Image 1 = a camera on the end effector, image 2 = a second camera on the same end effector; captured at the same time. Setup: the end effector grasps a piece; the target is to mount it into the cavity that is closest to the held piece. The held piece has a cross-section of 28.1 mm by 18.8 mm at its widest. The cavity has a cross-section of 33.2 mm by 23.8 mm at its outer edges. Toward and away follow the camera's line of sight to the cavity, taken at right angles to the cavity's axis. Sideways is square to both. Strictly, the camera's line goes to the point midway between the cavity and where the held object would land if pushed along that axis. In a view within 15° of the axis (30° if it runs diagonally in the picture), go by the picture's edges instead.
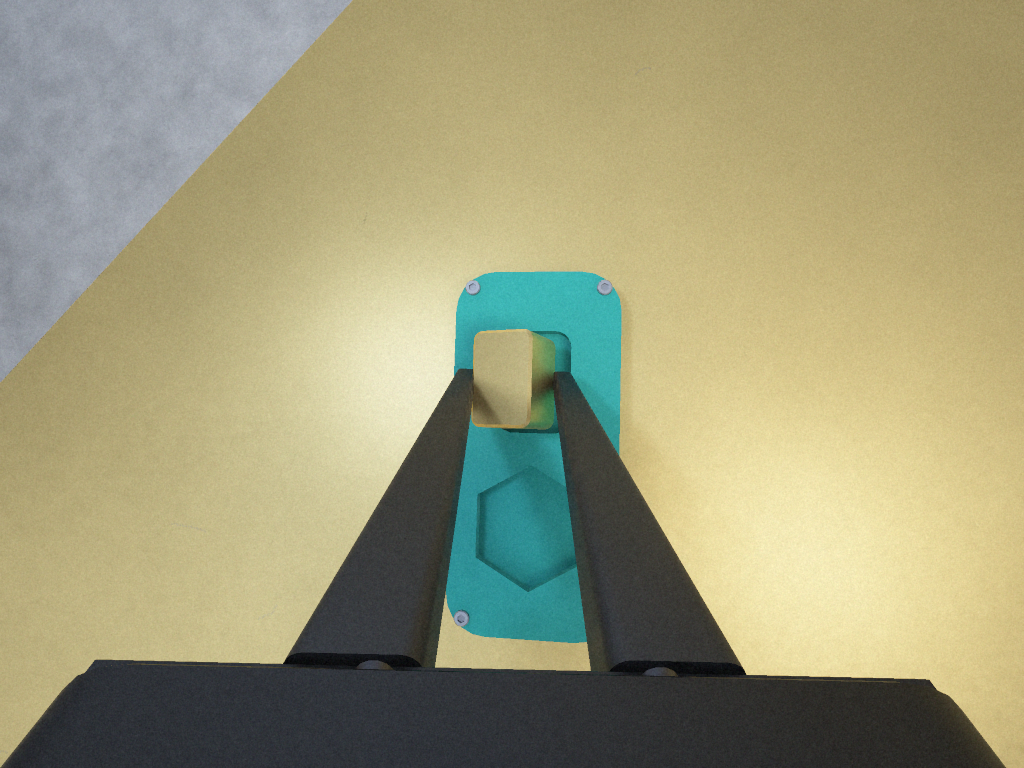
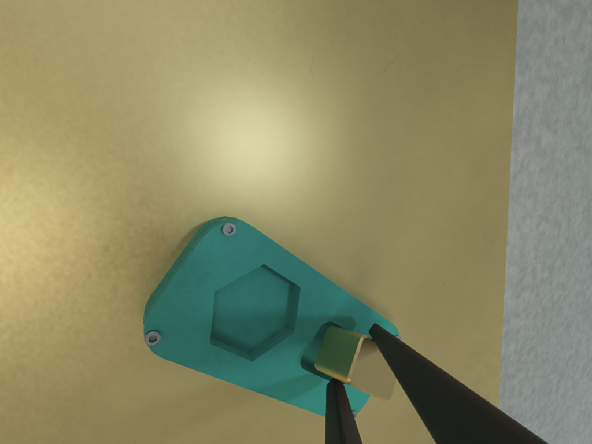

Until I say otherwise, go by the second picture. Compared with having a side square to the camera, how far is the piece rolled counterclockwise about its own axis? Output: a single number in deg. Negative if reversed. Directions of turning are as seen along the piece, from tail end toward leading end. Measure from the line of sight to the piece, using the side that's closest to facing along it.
-5
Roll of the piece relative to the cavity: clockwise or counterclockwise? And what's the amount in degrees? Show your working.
Across its leading end, its midline runs from [334, 375] to [347, 337]
Matched to the cavity, that would run from [334, 375] to [347, 337]
So it's rolled about 0°
Answer: 0 degrees
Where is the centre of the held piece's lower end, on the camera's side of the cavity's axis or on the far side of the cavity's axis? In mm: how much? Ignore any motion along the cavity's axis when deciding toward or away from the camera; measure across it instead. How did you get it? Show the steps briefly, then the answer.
Leading end at [341, 355], cavity at [335, 354]
Gap along the axis ≈ 4.2 mm
Pushed straight in, it lands at [335, 350]
Its miss has a component of 2.5 px towards the camera
Scale that way ≈ 1.59 px/mm
Offset = 2.5 / 1.59 = 1.6 mm
Answer: 1.6 mm to the camera's side
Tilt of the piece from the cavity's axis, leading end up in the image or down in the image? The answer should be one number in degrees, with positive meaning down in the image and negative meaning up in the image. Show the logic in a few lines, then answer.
Leading end at [341, 355]
20 mm back along its center line: [377, 369]
If it were straight, that would be at [370, 384]
The difference has a component of 15.3 px up in the image
At about 2.63 px/mm, that's 15.3 / 2.63 = 5.8 mm
Its tail end leans asin(5.8 / 20) = 17° that way, so its leading end points down in the image
Answer: 17
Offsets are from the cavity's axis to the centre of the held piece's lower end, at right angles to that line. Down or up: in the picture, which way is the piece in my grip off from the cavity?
up
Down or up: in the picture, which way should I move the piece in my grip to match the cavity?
down
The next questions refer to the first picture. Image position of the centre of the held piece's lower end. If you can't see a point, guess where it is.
[527, 384]
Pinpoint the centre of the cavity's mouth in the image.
[533, 381]
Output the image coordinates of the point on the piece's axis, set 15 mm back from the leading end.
[507, 379]
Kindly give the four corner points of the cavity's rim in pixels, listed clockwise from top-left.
[498, 330], [571, 331], [569, 434], [495, 432]
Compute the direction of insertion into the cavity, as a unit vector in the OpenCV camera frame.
[0.12, 0.08, 0.99]
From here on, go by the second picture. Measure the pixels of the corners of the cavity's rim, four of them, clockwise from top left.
[326, 317], [370, 344], [344, 387], [295, 365]
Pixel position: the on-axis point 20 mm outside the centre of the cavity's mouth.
[363, 382]
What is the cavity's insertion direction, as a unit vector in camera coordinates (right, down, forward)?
[-0.46, -0.18, 0.87]
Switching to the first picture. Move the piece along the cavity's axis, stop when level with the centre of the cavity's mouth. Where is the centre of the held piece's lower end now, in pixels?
[528, 385]
